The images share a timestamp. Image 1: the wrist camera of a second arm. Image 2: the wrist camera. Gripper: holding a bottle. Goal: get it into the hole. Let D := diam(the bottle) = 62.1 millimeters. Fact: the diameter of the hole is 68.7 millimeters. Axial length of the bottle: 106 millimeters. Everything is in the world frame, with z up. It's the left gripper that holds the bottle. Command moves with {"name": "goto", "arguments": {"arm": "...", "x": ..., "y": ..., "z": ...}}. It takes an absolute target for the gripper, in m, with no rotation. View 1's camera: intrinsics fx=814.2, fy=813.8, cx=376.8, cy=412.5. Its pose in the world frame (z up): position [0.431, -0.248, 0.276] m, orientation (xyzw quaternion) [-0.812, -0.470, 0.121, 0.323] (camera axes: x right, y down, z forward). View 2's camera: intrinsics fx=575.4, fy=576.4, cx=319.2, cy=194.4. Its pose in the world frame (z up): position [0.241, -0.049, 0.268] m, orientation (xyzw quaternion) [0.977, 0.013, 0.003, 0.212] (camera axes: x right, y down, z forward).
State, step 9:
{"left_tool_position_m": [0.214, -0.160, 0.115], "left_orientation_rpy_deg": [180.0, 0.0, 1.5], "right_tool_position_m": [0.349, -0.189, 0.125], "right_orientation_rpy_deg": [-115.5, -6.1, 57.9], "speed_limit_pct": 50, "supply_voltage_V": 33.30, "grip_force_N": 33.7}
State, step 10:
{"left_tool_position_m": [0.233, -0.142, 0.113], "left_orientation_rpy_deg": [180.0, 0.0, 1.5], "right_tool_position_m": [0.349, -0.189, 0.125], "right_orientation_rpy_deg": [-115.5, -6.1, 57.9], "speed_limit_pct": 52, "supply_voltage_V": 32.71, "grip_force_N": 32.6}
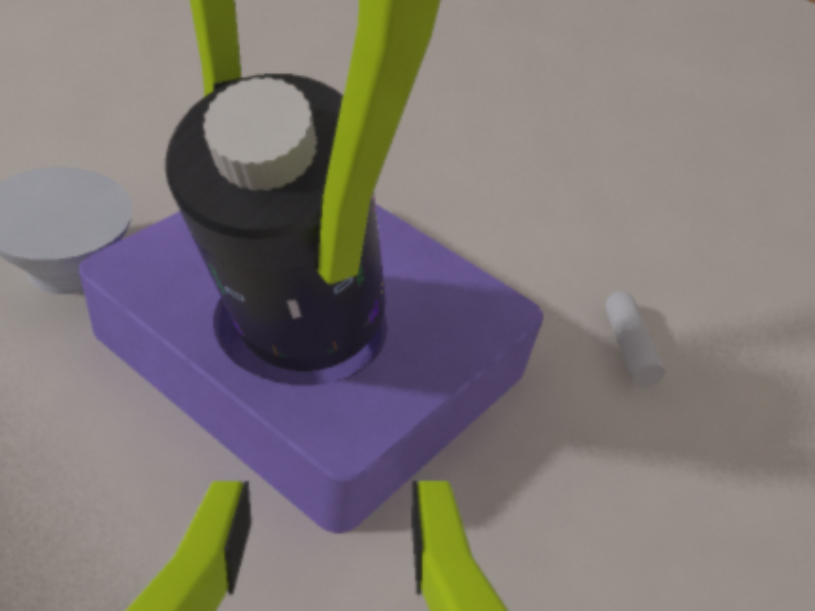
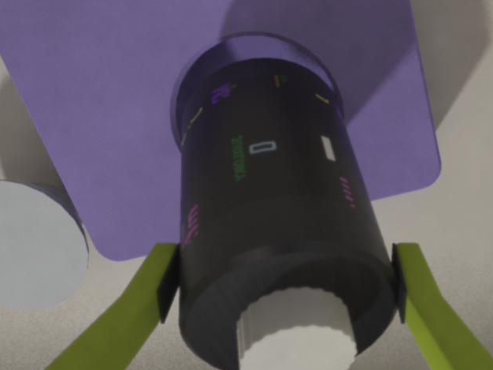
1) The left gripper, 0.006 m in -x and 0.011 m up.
{"name": "goto", "arguments": {"arm": "left", "x": 0.227, "y": -0.142, "z": 0.124}}
